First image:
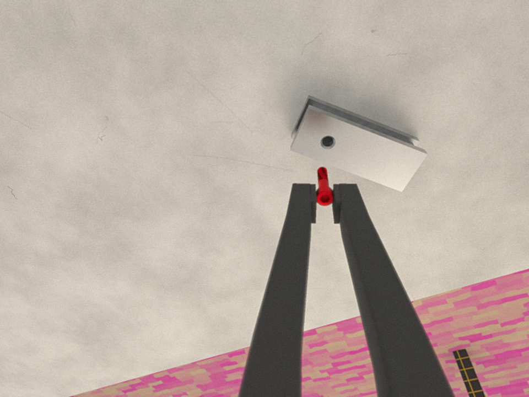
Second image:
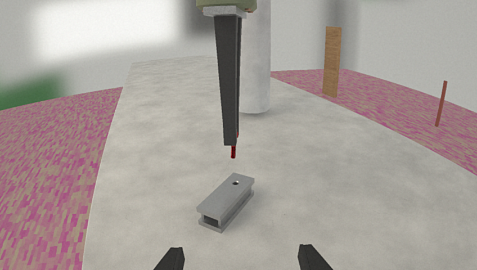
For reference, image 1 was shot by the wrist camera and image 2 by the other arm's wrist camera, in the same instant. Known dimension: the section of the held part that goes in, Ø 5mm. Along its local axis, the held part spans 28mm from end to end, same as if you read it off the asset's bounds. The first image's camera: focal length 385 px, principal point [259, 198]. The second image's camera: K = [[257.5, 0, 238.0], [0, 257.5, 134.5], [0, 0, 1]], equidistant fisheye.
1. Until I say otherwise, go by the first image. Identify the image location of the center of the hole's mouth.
[327, 142]
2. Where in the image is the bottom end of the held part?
[322, 170]
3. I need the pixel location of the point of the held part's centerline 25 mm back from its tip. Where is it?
[324, 195]
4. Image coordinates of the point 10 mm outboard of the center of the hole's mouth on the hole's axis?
[329, 150]
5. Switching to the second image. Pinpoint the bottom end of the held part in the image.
[233, 157]
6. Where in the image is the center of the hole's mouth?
[235, 182]
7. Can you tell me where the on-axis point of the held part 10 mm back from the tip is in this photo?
[233, 148]
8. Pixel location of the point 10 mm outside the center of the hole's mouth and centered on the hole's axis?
[235, 174]
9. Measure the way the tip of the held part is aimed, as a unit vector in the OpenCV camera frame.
[-0.05, 0.91, 0.40]
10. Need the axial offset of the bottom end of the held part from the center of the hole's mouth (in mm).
27.7 mm
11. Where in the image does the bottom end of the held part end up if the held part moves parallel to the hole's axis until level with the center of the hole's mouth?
[233, 180]
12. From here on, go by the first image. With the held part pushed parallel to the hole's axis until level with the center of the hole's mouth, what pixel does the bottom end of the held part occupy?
[319, 146]
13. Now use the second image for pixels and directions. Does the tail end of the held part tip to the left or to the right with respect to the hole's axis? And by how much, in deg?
Right, 4°
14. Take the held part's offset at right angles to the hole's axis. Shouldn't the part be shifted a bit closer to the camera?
Yes
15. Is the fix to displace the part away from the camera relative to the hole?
No
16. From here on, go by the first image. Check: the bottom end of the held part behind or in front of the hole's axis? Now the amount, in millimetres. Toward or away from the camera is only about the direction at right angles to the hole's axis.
Behind, 1.8 mm
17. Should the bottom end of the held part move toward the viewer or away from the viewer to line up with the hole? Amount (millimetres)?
Toward, 1.8 mm
